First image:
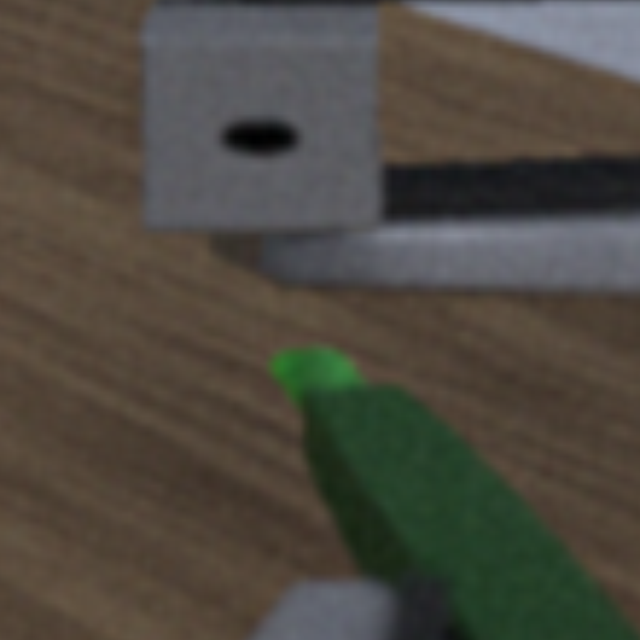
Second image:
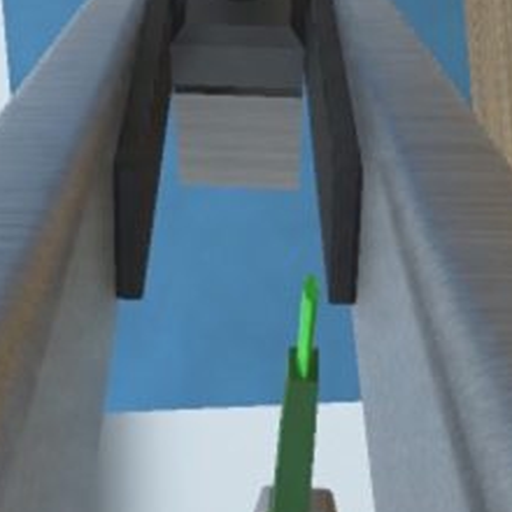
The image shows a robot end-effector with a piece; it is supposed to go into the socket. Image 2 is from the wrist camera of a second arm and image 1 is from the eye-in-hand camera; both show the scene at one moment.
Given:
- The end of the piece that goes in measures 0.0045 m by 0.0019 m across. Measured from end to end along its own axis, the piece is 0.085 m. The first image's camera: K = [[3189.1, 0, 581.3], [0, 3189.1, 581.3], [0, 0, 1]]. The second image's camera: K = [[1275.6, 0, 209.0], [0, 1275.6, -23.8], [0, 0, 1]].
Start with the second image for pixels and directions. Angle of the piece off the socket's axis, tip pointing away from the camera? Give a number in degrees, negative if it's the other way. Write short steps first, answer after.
Tip at (311,287)
30 mm back along its center line: (296,437)
If it were straight, that would be at (304,402)
The difference has a component of 36.8 px towards the camera
At about 7.0 px/mm, that's 36.8 / 7.0 = 5.3 mm
Its tail end leans asin(5.3 / 30) = 10° that way, so its tip points away from the camera
=> 10

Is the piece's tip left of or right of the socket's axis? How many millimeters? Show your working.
Tip at (311,287), socket at (242,131)
Gap along the axis ≈ 25.8 mm
Pushed straight in, it lands at (318,159)
Its miss has a component of 76.5 px right
Scale that way ≈ 9.28 px/mm
Offset = 76.5 / 9.28 = 8.2 mm
=> Right, 8.2 mm

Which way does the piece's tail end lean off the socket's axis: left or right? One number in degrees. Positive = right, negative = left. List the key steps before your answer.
Tip at (311,287)
30 mm back along its center line: (296,437)
If it were straight, that would be at (304,402)
The difference has a component of 7.4 px left
At about 7.36 px/mm, that's 7.4 / 7.36 = 1.0 mm
Its tail end leans asin(1.0 / 30) = 2° that way, so its tip points right
=> -2

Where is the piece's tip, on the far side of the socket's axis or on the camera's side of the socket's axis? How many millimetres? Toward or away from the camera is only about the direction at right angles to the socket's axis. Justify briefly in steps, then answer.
Tip at (311,287), socket at (242,131)
Gap along the axis ≈ 25.8 mm
Pushed straight in, it lands at (318,159)
Its miss has a component of 25.7 px towards the camera
Scale that way ≈ 7.45 px/mm
Offset = 25.7 / 7.45 = 3.4 mm
=> Camera's side, 3.4 mm

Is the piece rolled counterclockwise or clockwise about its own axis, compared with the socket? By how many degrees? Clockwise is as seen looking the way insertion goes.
0 degrees

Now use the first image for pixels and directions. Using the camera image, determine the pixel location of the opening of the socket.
(260,137)

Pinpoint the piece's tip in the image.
(307,362)

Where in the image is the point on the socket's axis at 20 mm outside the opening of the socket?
(249,199)

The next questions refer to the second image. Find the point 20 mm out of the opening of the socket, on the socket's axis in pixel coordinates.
(243,234)

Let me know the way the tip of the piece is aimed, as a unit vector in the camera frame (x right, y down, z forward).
[0.02, -0.82, -0.58]

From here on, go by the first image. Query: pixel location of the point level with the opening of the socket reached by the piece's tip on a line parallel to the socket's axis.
(314,264)
